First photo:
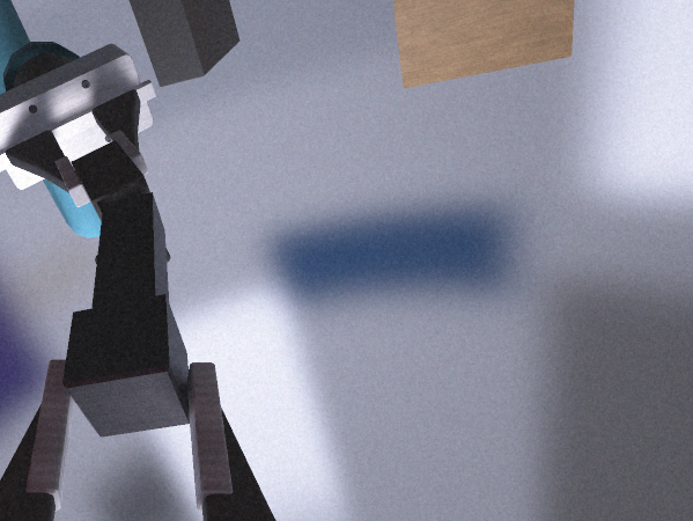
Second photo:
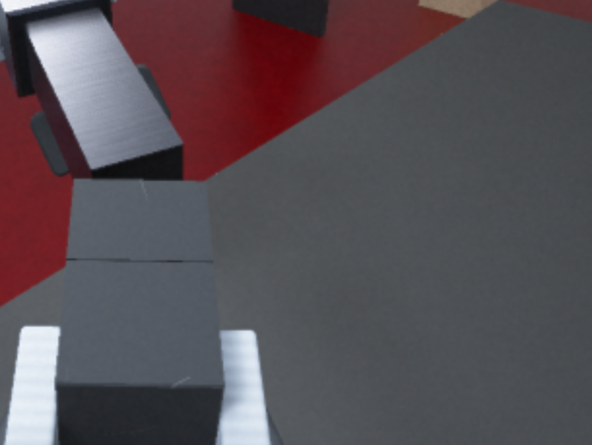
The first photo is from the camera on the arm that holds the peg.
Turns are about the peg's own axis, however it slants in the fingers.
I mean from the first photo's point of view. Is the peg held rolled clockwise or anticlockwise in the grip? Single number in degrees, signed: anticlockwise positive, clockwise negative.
18.2
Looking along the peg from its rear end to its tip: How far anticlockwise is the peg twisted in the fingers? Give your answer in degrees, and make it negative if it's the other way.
18.2
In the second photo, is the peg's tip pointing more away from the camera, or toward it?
Toward
